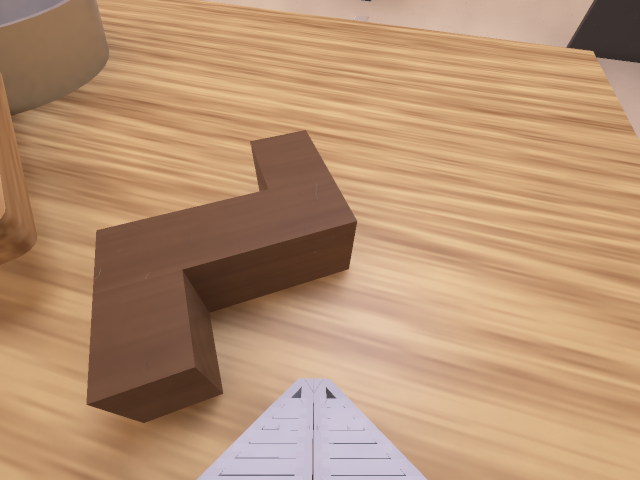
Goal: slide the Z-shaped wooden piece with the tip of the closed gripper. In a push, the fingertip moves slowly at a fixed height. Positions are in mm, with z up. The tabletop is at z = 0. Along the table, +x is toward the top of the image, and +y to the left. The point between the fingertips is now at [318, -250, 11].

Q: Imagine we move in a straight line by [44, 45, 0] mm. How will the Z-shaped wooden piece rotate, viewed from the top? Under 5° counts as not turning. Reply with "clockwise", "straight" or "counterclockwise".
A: clockwise
